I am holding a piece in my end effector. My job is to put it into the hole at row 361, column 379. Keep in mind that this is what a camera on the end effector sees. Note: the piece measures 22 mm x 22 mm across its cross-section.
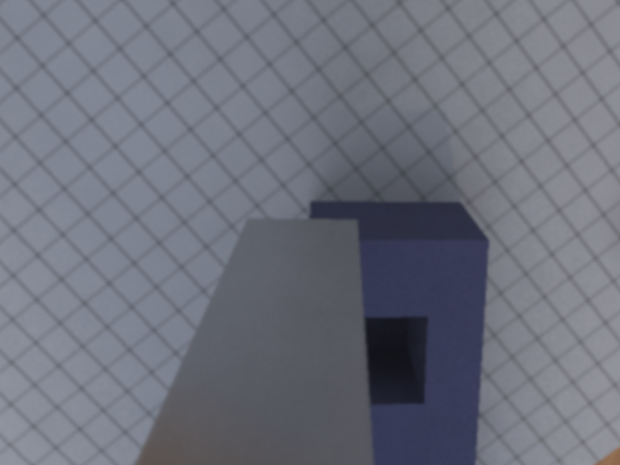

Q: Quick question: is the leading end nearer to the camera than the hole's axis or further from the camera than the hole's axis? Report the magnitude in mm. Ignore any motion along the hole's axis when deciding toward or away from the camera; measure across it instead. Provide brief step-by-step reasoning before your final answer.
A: Leading end at (302, 269), hole at (379, 361)
Gap along the axis ≈ 21.8 mm
Pushed straight in, it lands at (302, 237)
Its miss has a component of 132.2 px nearer to the camera
Scale that way ≈ 3.98 px/mm
Offset = 132.2 / 3.98 = 33.2 mm
Answer: nearer, 33.2 mm
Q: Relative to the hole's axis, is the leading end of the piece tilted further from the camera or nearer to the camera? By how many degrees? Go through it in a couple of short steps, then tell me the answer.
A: Leading end at (302, 269)
50 mm back along its center line: (285, 378)
If it were straight, that would be at (302, 384)
The difference has a component of 8.2 px nearer to the camera
At about 6.34 px/mm, that's 8.2 / 6.34 = 1.3 mm
Its back end leans asin(1.3 / 50) = 1° that way, so its leading end points further from the camera
Answer: further, 1 degree
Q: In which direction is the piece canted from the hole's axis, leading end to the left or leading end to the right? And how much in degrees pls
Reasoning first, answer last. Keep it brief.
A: Leading end at (302, 269)
50 mm back along its center line: (285, 378)
If it were straight, that would be at (302, 384)
The difference has a component of 16.0 px to the left
At about 6.94 px/mm, that's 16.0 / 6.94 = 2.3 mm
Its back end leans asin(2.3 / 50) = 3° that way, so its leading end points to the right
Answer: right, 3 degrees
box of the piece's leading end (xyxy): [254, 222, 351, 315]
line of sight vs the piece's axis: 18 degrees
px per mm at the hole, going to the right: 4.1
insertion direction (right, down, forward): [-0.06, -0.23, 0.97]
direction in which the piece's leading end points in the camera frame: [-0.01, -0.21, 0.98]
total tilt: 3 degrees
